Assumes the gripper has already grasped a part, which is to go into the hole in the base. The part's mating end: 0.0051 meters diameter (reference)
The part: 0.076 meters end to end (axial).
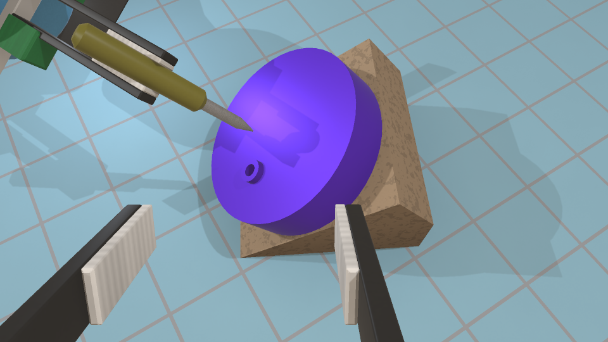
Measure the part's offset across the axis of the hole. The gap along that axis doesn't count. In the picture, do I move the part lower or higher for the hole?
Move it lower in the picture.
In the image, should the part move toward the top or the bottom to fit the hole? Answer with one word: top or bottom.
bottom
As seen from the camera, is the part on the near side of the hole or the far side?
near
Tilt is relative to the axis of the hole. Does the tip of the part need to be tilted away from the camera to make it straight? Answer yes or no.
yes
